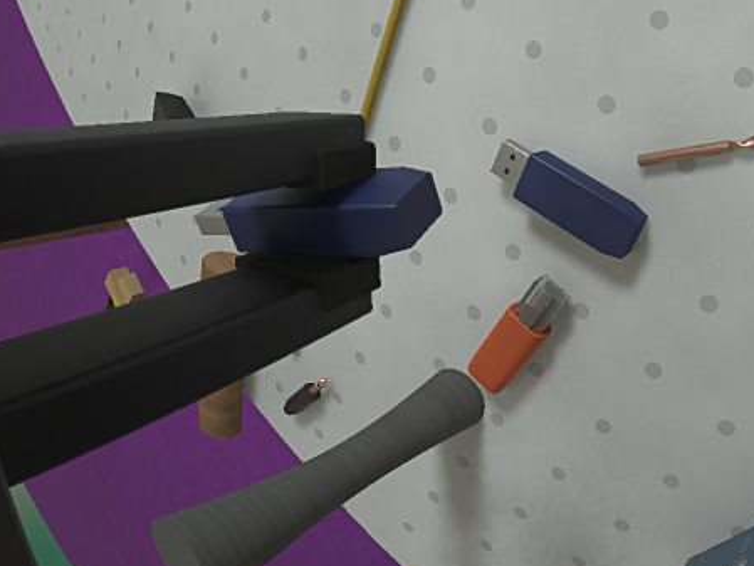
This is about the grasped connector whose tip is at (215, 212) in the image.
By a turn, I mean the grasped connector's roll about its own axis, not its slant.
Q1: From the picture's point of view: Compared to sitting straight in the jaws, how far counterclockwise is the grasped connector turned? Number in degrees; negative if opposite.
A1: 18
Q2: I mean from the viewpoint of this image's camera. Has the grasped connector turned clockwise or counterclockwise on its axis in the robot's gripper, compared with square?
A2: Counterclockwise
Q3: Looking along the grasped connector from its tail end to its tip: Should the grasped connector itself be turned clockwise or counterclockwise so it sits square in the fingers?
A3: Clockwise
